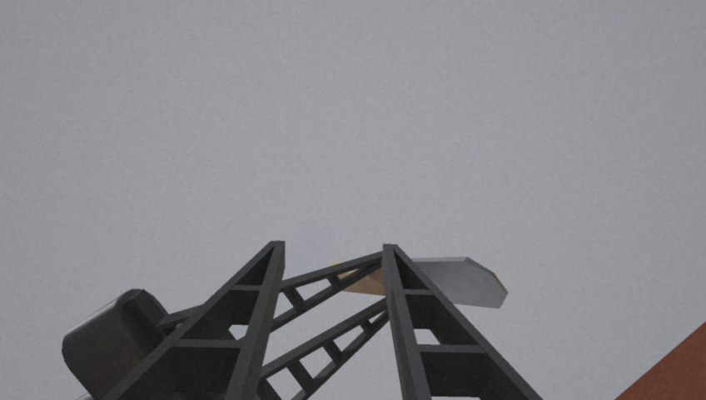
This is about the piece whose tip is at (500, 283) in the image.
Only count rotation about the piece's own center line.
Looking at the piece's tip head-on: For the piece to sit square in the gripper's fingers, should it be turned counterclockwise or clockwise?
clockwise
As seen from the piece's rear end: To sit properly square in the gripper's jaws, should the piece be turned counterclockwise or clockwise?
counterclockwise
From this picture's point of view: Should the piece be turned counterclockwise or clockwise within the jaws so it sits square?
clockwise
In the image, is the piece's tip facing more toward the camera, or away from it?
toward
